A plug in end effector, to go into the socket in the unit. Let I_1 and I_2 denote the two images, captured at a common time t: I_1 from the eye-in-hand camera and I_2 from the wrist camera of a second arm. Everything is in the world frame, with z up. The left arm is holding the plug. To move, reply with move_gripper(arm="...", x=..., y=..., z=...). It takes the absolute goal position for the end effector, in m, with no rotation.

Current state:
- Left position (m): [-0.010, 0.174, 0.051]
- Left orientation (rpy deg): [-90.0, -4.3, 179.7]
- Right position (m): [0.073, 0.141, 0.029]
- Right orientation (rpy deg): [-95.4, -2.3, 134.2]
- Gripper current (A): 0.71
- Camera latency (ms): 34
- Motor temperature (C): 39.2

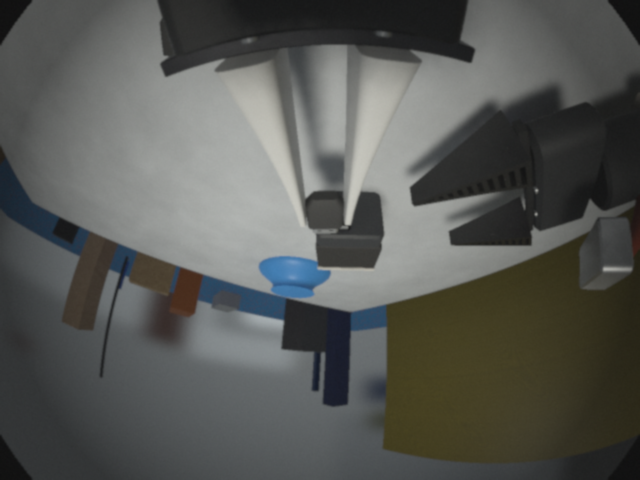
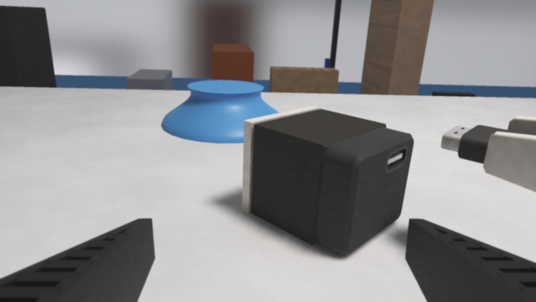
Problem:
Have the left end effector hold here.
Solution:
move_gripper(arm="left", x=-0.010, y=0.174, z=0.051)
